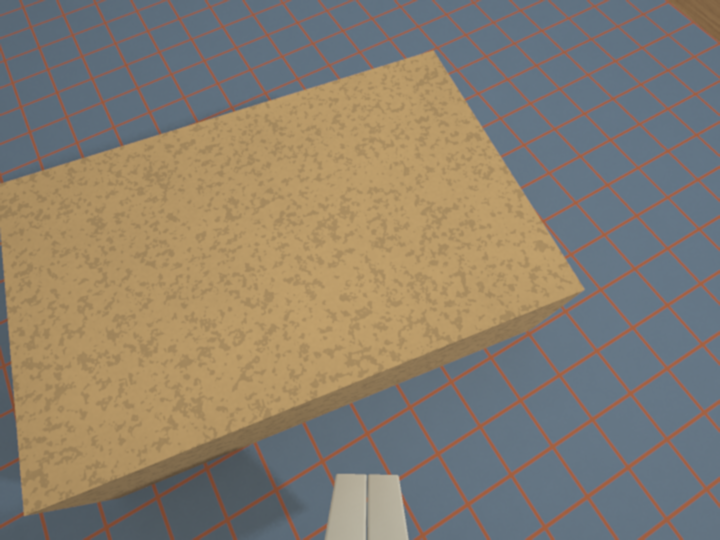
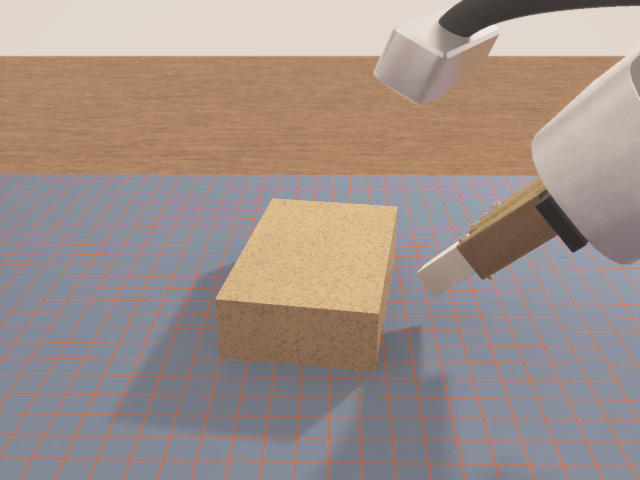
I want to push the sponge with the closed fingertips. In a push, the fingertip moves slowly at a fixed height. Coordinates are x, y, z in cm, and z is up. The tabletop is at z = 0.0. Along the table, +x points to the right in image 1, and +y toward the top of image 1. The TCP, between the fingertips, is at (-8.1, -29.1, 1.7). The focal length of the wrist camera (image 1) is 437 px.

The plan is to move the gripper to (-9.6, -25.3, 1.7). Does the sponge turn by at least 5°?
No

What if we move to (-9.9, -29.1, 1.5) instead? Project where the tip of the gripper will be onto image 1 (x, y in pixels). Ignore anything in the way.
(279, 502)

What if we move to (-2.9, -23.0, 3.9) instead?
(629, 172)

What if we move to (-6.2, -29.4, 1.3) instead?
(465, 523)
